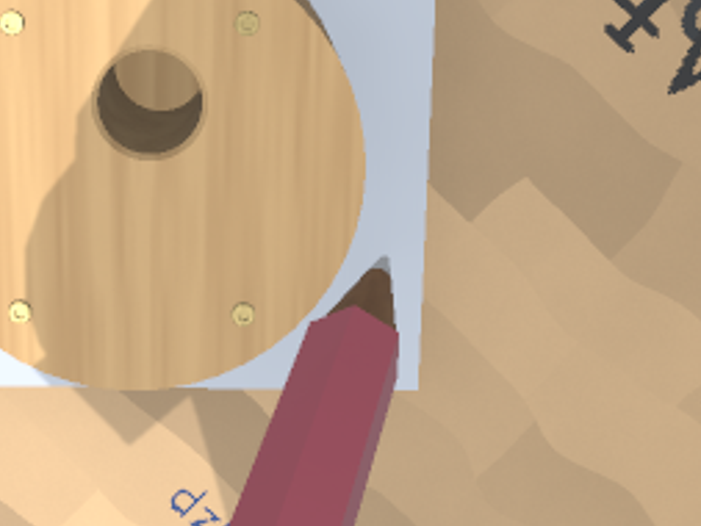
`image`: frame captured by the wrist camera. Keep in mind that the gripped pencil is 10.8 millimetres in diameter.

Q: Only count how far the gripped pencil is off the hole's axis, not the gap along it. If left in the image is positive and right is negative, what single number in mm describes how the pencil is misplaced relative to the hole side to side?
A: -31.0 mm

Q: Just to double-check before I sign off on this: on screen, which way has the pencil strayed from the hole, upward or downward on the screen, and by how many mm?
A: Downward, 4.5 mm

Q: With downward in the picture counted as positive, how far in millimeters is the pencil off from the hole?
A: +4.5 mm

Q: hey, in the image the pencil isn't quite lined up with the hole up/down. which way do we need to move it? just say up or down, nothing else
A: up

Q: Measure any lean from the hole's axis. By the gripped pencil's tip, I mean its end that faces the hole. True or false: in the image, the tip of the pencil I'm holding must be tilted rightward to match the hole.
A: False

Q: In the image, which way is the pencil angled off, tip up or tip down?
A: Tip up
